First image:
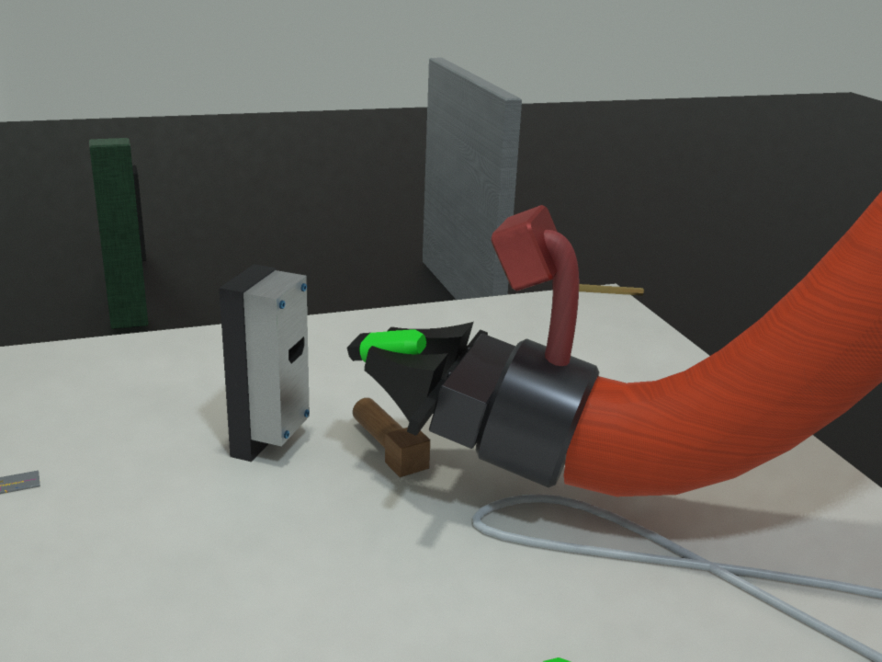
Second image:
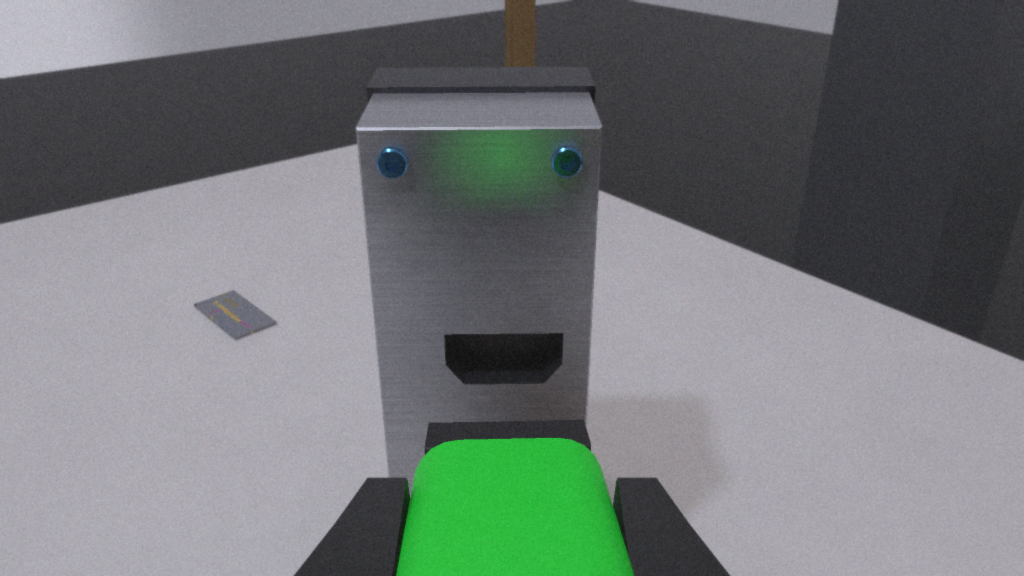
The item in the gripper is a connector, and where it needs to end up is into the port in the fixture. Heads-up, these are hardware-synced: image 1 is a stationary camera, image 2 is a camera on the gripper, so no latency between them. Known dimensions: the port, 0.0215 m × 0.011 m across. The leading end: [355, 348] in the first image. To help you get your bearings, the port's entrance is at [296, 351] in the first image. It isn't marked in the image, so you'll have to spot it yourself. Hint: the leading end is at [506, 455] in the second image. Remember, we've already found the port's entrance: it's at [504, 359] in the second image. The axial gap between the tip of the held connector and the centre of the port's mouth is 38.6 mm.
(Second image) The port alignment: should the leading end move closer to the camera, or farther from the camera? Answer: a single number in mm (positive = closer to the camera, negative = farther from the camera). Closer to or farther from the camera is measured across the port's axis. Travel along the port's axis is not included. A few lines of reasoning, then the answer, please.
The second image: leading end at [506, 455], port at [504, 359]
The first image: leading end at [355, 348], port at [296, 351]
Let g be the gap along the axis, d the offset away from the second image's camera, and s the offset to the right in the second image
s ≈ 0.2 mm
In the second image it looks 13.1 mm out along the axis: 0.54 g + 0.84 d = 13.1
In the first image it looks 33.4 mm out along the axis: 0.91 g + 0.2 d + 0.36 s = 33.4
Solving: g = 38.7 mm, d = -9.3 mm
Answer: -9.3
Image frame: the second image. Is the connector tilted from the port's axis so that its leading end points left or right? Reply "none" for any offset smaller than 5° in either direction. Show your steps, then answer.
Leading end at [506, 455]
20 mm back along its center line: [511, 533]
If it were straight, that would be at [508, 569]
The difference has a component of 3.2 px right
At about 8.83 px/mm, that's 3.2 / 8.83 = 0.4 mm
Its tail end leans asin(0.4 / 20) = 1° that way, so its leading end points left
Answer: none
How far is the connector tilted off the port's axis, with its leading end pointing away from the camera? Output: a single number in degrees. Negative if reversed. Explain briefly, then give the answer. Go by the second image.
Leading end at [506, 455]
20 mm back along its center line: [511, 533]
If it were straight, that would be at [508, 569]
The difference has a component of 31.7 px closer to the camera
At about 6.46 px/mm, that's 31.7 / 6.46 = 4.9 mm
Its tail end leans asin(4.9 / 20) = 14° that way, so its leading end points farther from the camera
Answer: +14
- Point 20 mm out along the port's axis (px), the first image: [326, 356]
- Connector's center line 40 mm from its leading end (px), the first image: [417, 344]
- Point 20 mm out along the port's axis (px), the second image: [505, 427]
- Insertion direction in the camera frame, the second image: [-0.02, -0.47, 0.88]
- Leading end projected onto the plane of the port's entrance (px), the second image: [504, 314]
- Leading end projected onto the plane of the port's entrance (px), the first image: [296, 336]
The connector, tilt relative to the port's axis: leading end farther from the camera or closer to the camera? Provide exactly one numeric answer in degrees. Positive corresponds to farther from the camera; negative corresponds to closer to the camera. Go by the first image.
+6
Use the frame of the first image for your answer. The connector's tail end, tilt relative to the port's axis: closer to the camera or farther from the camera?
Closer
